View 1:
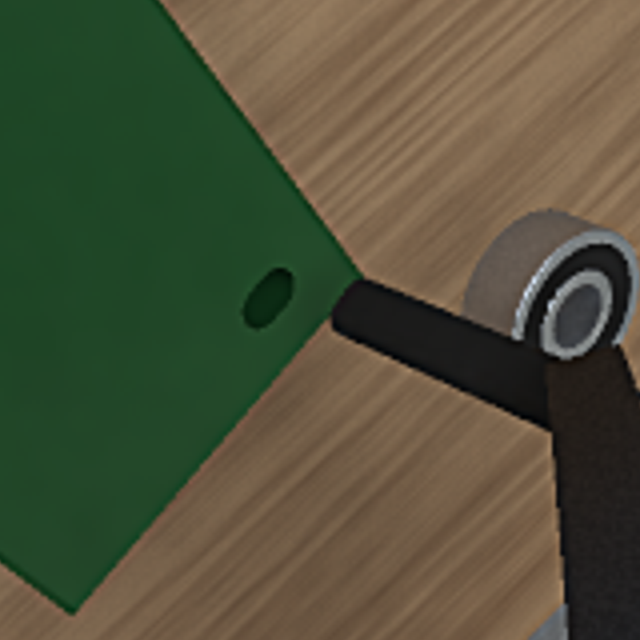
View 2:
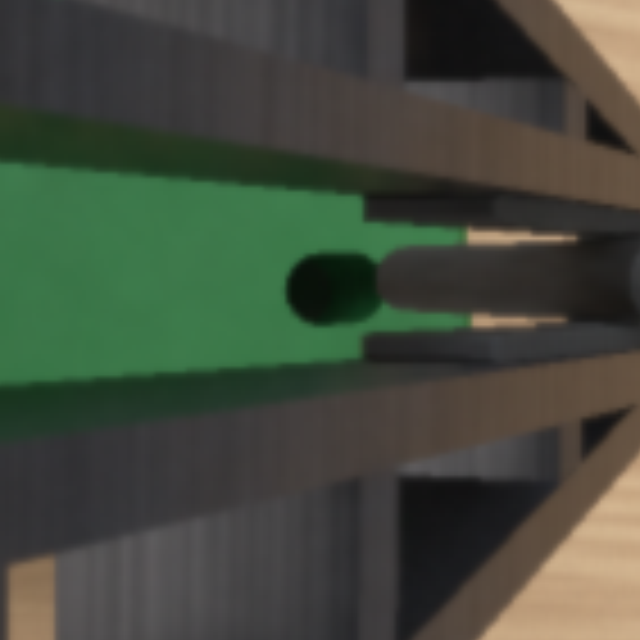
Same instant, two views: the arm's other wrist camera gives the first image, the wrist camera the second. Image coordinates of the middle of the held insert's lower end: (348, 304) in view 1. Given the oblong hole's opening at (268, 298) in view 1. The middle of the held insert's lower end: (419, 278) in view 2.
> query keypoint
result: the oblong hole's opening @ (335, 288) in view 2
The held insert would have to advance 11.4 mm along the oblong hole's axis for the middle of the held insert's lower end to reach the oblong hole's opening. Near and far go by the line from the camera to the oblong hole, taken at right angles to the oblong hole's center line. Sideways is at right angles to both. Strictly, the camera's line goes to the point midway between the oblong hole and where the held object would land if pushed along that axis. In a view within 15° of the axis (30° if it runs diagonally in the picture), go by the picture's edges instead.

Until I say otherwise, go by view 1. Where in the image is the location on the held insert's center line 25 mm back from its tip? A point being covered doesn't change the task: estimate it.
(520, 379)
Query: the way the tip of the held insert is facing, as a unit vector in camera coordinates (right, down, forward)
[-0.58, -0.33, 0.74]
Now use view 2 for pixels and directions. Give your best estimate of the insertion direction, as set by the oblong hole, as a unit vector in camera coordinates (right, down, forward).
[-0.41, 0.04, 0.91]
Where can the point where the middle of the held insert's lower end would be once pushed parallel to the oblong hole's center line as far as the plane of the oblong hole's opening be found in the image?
(383, 281)
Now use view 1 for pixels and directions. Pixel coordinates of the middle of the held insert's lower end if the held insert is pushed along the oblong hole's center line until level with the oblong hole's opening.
(288, 272)
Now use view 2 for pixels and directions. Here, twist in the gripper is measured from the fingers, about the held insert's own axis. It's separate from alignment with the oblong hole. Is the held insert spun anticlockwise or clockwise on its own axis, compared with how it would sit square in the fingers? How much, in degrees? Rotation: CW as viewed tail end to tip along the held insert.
anticlockwise, 4°
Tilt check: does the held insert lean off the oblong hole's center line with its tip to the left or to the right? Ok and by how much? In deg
left, 4°
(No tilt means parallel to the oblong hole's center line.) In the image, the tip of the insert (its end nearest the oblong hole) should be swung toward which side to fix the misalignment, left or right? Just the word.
right
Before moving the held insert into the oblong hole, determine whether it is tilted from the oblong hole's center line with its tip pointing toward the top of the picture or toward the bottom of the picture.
up
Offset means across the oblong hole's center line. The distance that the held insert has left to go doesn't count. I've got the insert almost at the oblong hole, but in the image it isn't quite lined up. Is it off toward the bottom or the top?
top
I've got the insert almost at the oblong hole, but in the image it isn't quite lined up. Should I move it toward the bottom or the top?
bottom
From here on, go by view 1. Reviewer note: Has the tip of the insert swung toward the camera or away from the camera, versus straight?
The tip has swung 3° toward the camera.
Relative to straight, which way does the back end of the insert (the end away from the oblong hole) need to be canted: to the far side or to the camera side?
Camera side
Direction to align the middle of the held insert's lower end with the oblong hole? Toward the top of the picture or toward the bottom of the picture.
down
